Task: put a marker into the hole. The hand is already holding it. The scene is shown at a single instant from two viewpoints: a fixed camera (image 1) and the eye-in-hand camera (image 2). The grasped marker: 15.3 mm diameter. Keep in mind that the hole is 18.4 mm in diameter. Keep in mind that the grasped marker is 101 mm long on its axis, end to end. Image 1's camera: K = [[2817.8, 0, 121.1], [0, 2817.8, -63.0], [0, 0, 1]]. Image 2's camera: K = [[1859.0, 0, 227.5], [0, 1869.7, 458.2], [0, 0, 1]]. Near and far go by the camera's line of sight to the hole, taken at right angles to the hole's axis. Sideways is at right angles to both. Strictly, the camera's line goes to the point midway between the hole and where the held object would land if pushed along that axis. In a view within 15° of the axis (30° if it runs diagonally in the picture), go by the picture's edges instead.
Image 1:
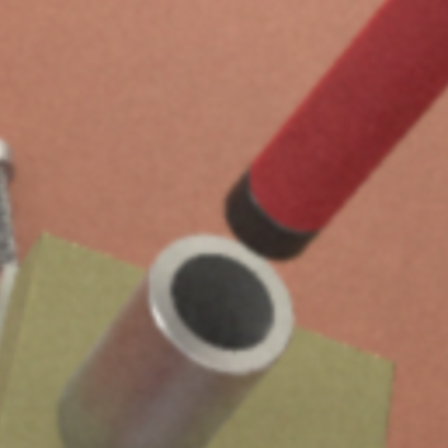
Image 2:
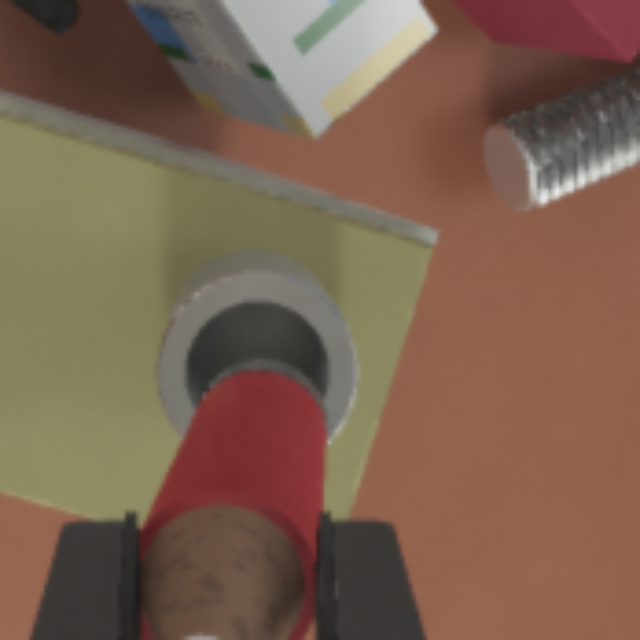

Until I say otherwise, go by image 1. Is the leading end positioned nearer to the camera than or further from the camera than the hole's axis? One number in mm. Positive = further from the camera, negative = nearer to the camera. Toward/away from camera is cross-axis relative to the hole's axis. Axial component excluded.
2.5
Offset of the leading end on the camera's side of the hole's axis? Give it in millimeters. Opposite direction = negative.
-2.5
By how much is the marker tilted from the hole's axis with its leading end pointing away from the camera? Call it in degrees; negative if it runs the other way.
-3
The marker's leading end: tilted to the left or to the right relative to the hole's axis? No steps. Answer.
Left
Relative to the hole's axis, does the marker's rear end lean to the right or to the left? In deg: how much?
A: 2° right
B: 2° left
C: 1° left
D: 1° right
A
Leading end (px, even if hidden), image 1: (264, 223)
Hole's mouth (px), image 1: (222, 301)
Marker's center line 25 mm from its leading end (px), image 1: (337, 136)
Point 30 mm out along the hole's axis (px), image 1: (298, 204)
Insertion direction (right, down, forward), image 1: [-0.36, 0.59, 0.72]
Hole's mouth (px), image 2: (257, 373)
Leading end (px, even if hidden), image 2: (262, 422)
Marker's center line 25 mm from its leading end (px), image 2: (251, 465)
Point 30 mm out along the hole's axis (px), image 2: (261, 408)
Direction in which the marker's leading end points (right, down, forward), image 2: [0.06, -0.19, 0.98]
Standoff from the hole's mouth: 18.6 mm
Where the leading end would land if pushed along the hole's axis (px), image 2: (259, 400)
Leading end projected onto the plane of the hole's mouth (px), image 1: (218, 283)
